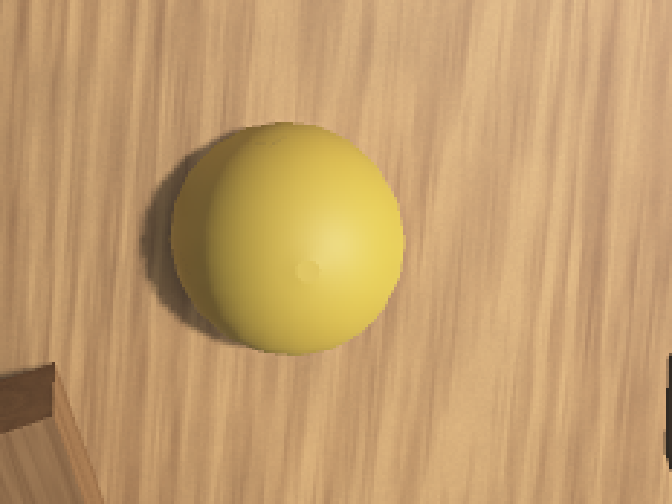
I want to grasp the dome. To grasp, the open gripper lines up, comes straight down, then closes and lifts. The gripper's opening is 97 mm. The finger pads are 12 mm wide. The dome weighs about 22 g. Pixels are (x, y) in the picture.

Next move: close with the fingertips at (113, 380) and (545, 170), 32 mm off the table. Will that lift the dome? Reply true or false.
false
